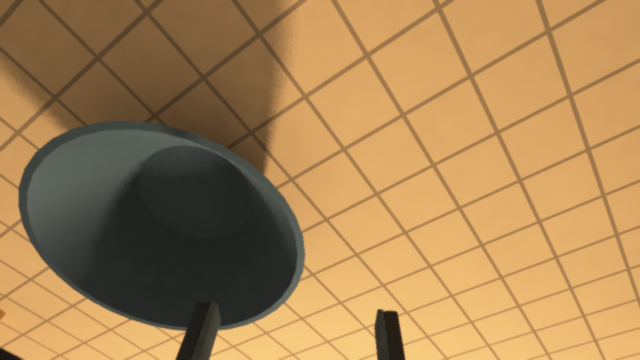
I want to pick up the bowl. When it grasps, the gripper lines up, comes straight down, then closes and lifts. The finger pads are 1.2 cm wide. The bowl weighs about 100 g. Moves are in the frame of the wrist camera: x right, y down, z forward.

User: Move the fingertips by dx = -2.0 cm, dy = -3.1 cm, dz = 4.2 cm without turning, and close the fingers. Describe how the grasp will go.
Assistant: It swings in the fingers, since they grip too far from its center of mass.

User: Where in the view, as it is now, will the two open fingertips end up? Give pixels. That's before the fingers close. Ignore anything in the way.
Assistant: [203, 221] and [324, 225]
